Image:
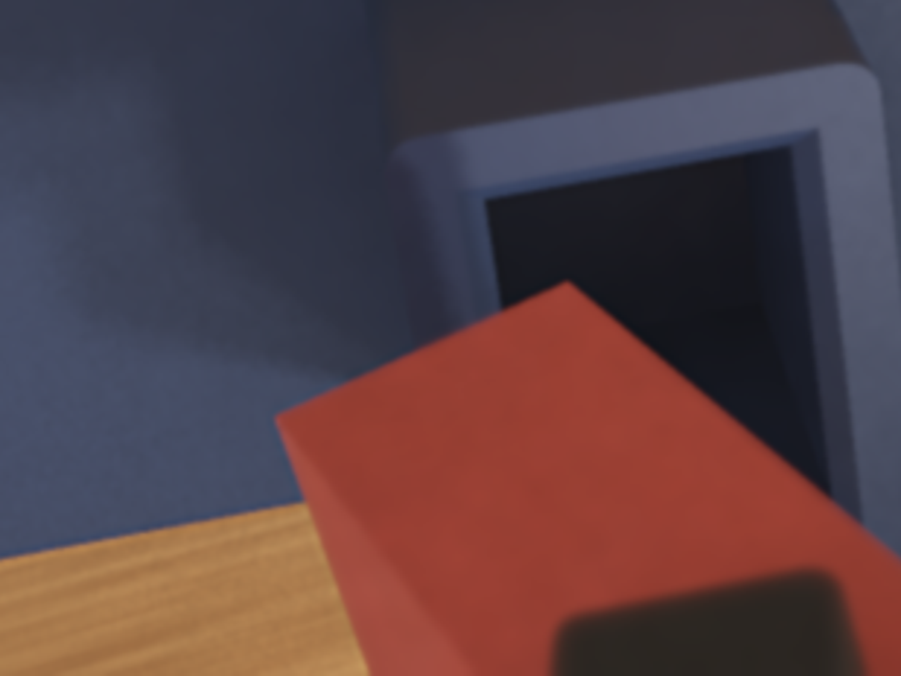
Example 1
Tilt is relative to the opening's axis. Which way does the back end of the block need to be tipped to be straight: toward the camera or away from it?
The back end needs to be tipped away from the camera.

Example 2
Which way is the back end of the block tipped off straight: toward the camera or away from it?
The back end is tipped toward the camera.

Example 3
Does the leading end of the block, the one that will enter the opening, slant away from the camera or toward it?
away

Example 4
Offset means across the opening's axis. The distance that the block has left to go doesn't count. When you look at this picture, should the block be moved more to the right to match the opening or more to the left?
right

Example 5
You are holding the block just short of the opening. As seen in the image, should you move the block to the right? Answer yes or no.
Yes

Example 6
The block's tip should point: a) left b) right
b

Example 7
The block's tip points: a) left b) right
a

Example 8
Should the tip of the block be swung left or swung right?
It should be swung right.

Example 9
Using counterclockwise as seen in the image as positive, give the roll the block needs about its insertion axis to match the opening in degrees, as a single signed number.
-8

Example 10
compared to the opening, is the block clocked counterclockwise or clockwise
counterclockwise
